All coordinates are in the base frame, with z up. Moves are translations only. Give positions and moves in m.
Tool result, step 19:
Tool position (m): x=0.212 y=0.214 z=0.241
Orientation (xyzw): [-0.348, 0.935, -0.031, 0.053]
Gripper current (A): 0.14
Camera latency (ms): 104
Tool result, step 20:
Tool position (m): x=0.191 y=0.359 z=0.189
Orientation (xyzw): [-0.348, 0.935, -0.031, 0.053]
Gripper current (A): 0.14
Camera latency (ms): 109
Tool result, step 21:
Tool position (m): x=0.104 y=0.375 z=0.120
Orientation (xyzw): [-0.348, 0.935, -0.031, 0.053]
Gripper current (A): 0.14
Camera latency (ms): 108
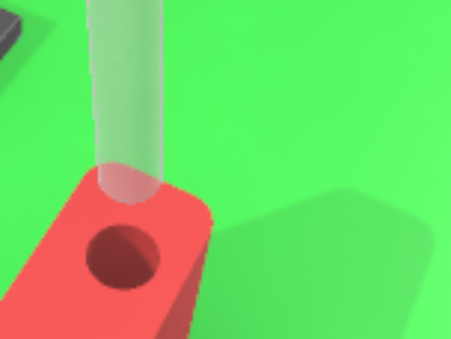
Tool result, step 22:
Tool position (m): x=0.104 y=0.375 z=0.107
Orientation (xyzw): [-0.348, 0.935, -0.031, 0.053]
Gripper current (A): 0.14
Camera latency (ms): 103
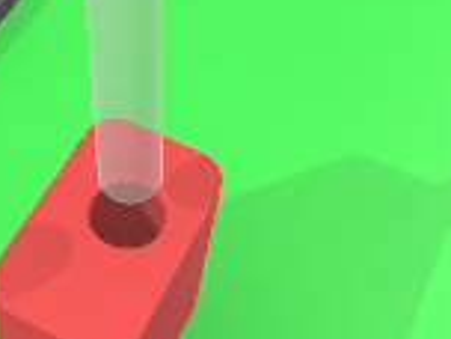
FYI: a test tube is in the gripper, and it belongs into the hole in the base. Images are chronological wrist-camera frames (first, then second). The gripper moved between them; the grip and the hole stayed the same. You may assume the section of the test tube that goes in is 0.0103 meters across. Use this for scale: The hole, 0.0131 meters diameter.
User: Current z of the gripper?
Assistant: 0.107 m
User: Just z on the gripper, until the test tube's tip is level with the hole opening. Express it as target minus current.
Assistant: x=0.000 y=0.000 z=-0.009
